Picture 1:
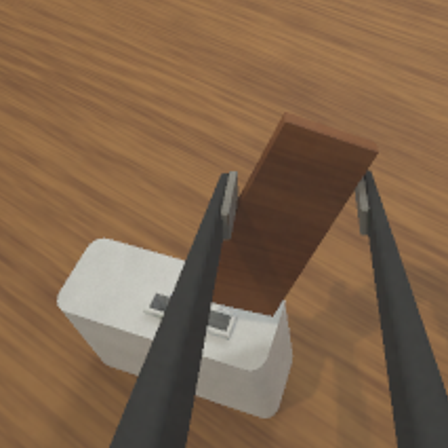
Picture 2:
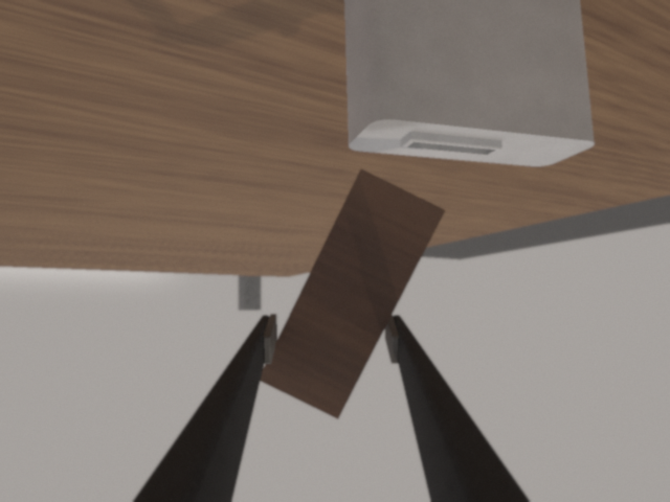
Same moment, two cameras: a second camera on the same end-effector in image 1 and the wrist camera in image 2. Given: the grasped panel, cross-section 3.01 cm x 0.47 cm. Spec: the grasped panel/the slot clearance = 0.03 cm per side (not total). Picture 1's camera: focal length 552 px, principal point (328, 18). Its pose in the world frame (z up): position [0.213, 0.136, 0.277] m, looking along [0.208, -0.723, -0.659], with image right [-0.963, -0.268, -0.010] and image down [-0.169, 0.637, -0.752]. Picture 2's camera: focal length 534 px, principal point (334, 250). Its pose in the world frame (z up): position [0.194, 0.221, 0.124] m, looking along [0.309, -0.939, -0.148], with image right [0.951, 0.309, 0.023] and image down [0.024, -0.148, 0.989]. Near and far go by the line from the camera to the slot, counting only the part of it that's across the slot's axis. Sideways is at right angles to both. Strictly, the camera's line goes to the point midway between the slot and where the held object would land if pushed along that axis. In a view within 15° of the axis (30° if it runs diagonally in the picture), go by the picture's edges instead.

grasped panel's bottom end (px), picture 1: (232, 301)
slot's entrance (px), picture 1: (190, 311)
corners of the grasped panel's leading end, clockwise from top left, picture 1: (191, 285), (272, 304), (272, 317), (189, 298)
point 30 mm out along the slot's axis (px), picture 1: (174, 274)
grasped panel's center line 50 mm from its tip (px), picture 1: (292, 199)
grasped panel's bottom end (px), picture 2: (402, 189)
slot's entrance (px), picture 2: (451, 148)
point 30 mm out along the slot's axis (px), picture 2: (457, 237)
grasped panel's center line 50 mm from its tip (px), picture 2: (334, 325)
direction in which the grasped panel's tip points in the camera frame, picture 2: [0.44, -0.89, -0.11]
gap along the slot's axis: 14.4 mm
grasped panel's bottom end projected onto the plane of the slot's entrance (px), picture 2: (400, 146)
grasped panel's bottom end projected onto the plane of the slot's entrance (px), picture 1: (237, 318)
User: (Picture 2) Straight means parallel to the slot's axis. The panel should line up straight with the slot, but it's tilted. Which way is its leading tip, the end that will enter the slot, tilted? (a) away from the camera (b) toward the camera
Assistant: b
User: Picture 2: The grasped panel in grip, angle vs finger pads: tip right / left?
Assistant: right
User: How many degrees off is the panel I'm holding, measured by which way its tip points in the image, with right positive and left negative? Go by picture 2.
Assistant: 30°
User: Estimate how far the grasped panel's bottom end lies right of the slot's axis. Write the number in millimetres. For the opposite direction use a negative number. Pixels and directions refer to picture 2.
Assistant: -16.5
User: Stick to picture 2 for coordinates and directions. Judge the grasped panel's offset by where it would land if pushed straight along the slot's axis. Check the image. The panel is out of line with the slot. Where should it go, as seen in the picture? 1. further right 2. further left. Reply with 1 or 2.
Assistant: 1
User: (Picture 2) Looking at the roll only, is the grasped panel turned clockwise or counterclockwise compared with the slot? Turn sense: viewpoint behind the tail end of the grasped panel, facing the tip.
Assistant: counterclockwise
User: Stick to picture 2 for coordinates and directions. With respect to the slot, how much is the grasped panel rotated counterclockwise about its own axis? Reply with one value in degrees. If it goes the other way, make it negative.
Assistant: +18
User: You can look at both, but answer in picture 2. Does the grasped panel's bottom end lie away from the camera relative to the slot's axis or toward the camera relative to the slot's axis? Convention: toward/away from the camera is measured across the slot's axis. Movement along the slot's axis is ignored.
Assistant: toward
